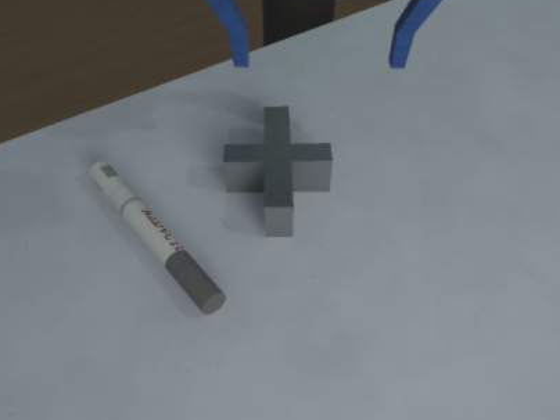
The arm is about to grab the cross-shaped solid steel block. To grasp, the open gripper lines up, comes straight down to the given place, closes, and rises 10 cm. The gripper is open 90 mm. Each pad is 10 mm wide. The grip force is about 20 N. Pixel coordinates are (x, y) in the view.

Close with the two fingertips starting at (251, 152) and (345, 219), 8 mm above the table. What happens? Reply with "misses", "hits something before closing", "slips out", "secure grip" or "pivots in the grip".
secure grip
